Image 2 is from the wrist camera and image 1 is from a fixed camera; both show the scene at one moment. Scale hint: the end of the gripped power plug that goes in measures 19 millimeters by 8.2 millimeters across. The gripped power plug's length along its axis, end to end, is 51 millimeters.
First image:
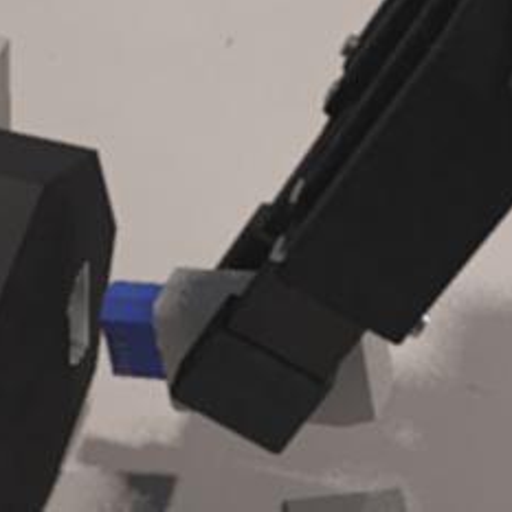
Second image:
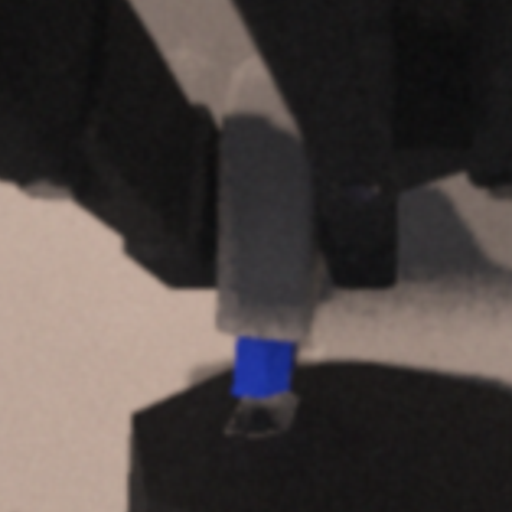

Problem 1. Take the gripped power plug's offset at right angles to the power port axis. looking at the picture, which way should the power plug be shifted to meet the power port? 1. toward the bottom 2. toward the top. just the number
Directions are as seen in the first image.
2

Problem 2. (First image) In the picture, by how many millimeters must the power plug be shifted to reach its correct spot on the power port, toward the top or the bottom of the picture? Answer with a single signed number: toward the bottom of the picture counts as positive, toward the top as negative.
-1.2 mm

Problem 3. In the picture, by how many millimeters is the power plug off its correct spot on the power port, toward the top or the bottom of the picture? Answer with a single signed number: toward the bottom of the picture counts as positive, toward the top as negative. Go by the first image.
+1.2 mm

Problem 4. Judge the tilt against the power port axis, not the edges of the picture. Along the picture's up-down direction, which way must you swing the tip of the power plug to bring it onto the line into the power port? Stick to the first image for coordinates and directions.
Upward

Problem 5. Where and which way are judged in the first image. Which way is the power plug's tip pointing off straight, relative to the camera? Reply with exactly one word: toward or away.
away

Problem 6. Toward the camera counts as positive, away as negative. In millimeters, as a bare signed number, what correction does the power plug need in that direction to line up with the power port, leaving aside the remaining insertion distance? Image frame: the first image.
1.2

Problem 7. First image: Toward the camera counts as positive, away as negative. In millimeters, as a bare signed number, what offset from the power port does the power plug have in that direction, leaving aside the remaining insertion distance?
-1.2
